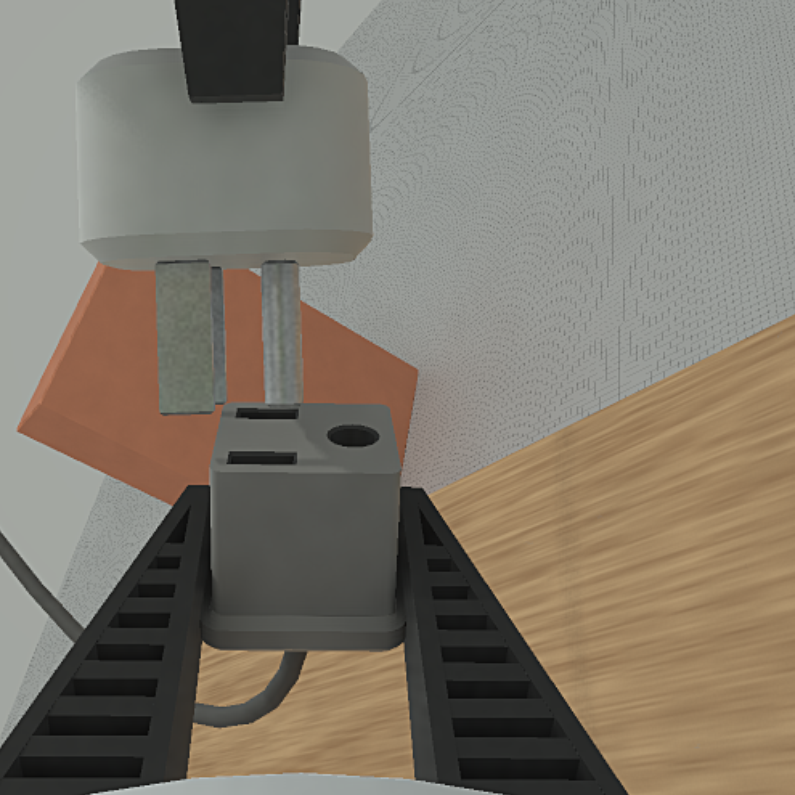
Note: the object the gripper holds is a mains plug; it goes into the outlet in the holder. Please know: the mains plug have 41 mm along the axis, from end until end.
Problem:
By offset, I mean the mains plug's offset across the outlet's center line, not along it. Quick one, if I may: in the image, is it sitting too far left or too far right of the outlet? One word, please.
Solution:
left

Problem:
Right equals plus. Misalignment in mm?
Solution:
-8.6 mm

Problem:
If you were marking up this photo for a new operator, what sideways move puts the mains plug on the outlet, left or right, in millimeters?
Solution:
Right, 8.6 mm

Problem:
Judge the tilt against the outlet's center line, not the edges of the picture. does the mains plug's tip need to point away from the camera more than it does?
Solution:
yes

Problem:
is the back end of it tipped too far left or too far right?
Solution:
left

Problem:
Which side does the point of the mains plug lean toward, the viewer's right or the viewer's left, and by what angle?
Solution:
The viewer's right, 2°

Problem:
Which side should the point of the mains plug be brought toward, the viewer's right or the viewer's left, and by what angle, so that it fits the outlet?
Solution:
The viewer's left, 2°
